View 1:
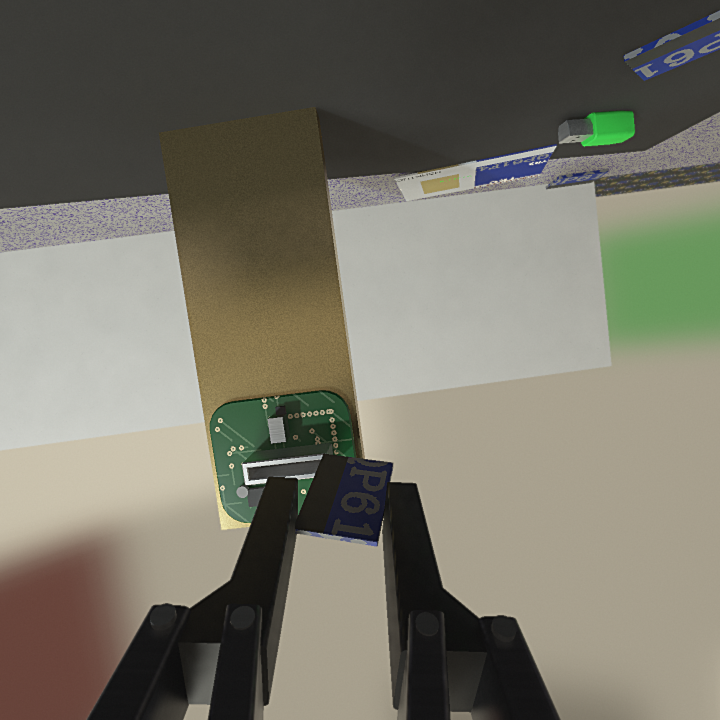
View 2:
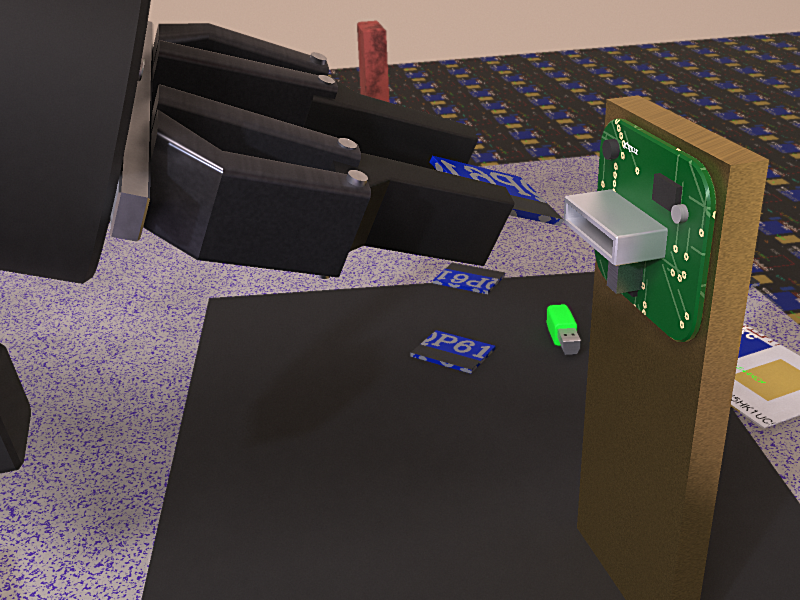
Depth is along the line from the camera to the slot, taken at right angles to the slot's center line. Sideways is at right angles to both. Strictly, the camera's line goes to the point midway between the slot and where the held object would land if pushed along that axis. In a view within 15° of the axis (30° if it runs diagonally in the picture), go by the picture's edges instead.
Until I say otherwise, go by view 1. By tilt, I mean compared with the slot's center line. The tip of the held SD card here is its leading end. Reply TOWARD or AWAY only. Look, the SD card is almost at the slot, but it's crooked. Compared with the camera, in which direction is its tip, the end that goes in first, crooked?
TOWARD

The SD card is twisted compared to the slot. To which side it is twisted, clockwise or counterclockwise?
Clockwise

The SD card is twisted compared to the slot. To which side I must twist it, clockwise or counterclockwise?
Counterclockwise

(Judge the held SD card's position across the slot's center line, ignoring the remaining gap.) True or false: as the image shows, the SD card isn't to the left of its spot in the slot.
True

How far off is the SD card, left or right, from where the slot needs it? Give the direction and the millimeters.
21 mm right

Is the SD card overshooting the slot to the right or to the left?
right

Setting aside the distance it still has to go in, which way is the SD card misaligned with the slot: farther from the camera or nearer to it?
Nearer

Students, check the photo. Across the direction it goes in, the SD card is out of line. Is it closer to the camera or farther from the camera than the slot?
Closer

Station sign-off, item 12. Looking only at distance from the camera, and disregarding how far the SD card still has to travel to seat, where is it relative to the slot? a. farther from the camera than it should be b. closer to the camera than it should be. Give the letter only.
b
